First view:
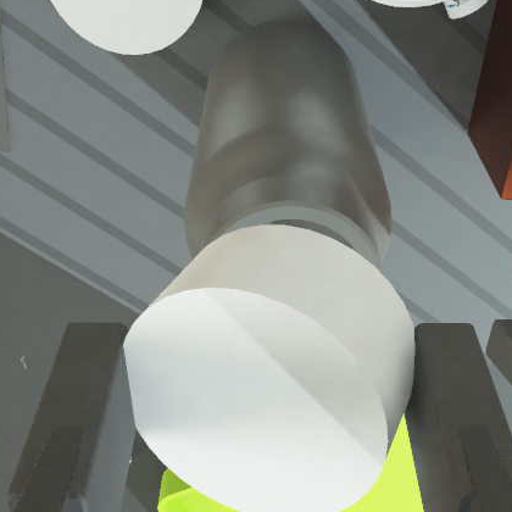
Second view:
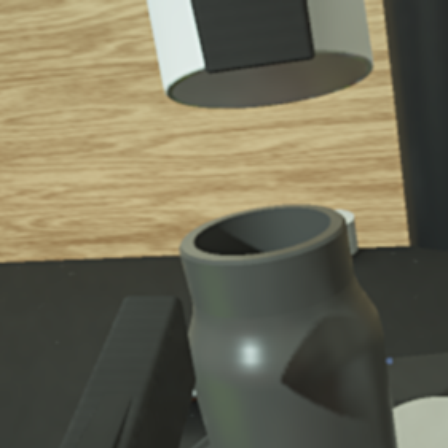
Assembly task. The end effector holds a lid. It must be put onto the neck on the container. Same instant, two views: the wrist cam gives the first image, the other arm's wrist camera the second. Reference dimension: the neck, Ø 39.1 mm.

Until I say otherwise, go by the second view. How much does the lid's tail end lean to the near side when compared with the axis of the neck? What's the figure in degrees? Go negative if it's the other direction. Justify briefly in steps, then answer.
If it were straight, the lid would be seen about 82° from end-on
It's seen about 103° from end-on
Its tail end leans 103 - 82 = 21° to the far side, so its leading end points to the near side
Answer: -21
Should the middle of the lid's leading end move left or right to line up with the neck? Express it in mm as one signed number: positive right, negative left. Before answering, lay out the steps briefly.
Leading end at (271, 83), neck at (262, 229)
Gap along the axis ≈ 31.1 mm
Pushed straight on, it lands at (296, 224)
Its miss has a component of 34.6 px right
Scale that way ≈ 4.33 px/mm
Offset = 34.6 / 4.33 = 8.0 mm
Answer: -8.0
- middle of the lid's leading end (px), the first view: (293, 343)
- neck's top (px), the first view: (290, 289)
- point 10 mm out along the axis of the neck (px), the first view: (291, 316)
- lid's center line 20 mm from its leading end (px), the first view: (250, 412)
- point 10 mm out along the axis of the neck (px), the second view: (253, 187)
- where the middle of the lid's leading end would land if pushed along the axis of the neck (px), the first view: (290, 255)
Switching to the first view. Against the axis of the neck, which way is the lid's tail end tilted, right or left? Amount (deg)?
left, 21°
